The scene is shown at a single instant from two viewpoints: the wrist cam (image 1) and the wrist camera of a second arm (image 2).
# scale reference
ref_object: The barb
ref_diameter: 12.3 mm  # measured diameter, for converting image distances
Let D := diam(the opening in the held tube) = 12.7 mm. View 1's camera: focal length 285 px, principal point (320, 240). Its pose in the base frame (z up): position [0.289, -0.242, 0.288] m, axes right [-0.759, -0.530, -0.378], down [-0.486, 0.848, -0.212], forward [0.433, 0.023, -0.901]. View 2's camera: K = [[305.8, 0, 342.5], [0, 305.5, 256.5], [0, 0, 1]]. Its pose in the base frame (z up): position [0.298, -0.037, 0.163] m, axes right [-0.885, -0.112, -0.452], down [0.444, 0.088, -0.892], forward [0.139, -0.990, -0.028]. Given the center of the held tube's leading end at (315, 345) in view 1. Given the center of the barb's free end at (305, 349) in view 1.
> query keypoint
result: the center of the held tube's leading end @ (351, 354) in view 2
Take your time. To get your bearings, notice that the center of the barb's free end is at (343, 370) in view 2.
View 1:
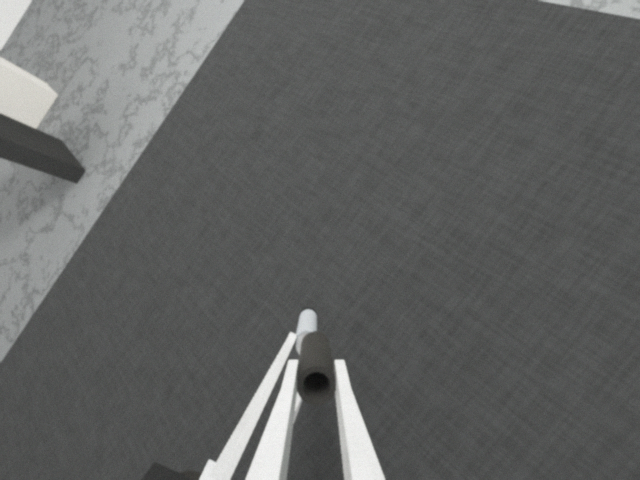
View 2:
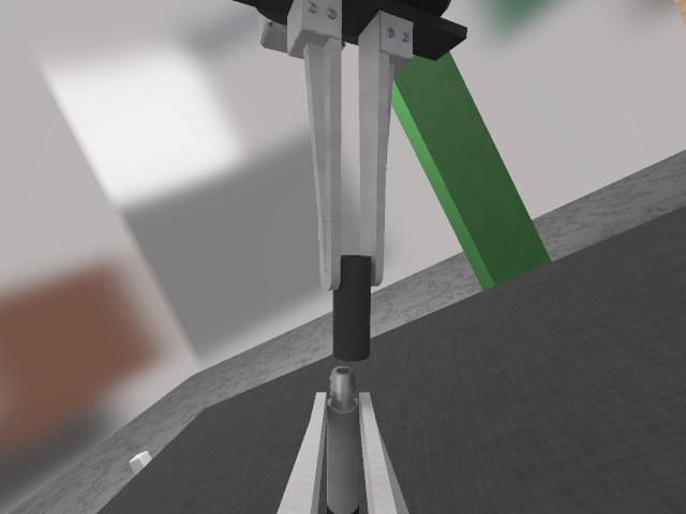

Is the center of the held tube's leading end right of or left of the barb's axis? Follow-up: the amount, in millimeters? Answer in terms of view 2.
right, 4 mm
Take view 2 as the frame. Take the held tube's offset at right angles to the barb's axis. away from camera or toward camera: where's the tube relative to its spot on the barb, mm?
away from camera, 7 mm
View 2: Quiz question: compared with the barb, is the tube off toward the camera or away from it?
Away from it
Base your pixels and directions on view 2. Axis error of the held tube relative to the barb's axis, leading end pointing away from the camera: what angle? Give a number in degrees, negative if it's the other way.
-1
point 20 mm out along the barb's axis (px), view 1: (303, 364)
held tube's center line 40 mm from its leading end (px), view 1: (316, 377)
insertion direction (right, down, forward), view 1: [-0.01, -0.03, 1.00]
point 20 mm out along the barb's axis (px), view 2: (343, 328)
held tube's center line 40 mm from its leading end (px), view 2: (352, 272)
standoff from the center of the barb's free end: 5 mm
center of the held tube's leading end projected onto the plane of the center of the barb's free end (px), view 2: (351, 363)
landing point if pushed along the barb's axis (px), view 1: (315, 342)
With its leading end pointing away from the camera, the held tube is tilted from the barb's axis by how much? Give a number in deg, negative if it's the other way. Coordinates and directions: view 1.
+1
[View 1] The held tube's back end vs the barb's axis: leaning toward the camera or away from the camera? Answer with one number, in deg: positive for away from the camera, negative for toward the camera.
-1
